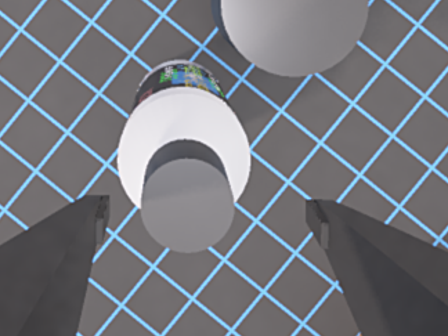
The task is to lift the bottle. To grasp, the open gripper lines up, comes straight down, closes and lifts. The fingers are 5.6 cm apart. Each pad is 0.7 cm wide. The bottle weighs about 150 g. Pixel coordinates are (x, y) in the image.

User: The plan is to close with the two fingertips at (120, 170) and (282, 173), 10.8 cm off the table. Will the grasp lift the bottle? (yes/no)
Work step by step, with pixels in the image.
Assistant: Way in: clear.
The fingers overlap it by 2.4 cm from their tips.
Width at the pads: 3.1 cm
Once gripped, the pads press on it about 30° from head-on.
Weight: about 150 g
Center of mass: (181, 132), 0.1 cm horizontally from the middle of where it's gripped
The pads can hold that.
Answer: yes
